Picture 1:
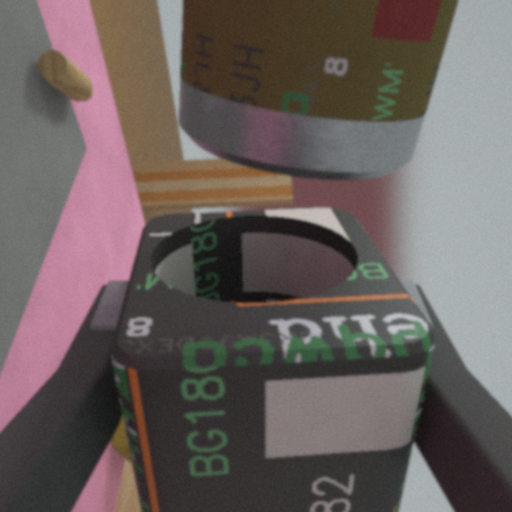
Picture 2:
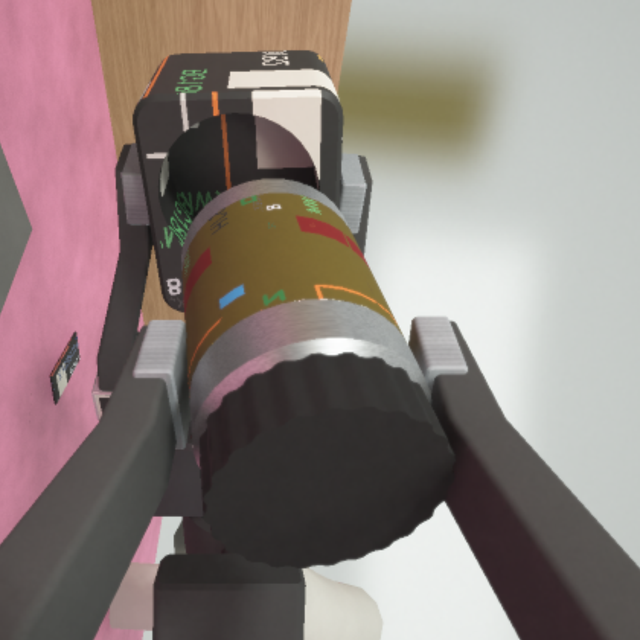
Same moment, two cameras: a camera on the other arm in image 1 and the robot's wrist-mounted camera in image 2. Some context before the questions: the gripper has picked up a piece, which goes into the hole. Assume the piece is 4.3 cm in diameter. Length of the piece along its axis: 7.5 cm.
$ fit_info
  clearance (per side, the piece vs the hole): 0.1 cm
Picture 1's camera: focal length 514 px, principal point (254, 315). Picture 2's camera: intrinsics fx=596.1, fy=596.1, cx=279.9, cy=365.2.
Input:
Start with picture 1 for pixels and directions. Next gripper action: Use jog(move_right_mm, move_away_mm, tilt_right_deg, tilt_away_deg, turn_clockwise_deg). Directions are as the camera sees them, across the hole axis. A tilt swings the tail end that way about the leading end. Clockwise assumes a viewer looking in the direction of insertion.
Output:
jog(-7.8, 4.9, -7, 2, 0)
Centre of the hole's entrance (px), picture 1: (254, 252)
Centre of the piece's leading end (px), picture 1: (294, 143)
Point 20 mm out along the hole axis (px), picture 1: (253, 160)
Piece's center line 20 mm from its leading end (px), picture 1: (314, 21)
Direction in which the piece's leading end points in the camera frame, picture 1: [-0.12, 0.83, 0.55]
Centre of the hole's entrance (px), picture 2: (239, 197)
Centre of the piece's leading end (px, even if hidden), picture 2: (267, 256)
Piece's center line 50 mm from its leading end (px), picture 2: (302, 390)
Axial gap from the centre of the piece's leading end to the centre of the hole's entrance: 24 mm
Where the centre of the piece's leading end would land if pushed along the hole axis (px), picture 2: (266, 215)
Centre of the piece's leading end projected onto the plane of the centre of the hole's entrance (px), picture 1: (290, 261)
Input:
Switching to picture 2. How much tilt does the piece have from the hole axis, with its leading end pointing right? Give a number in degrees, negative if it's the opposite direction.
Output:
-7
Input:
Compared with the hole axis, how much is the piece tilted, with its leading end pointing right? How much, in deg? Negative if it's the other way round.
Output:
-7
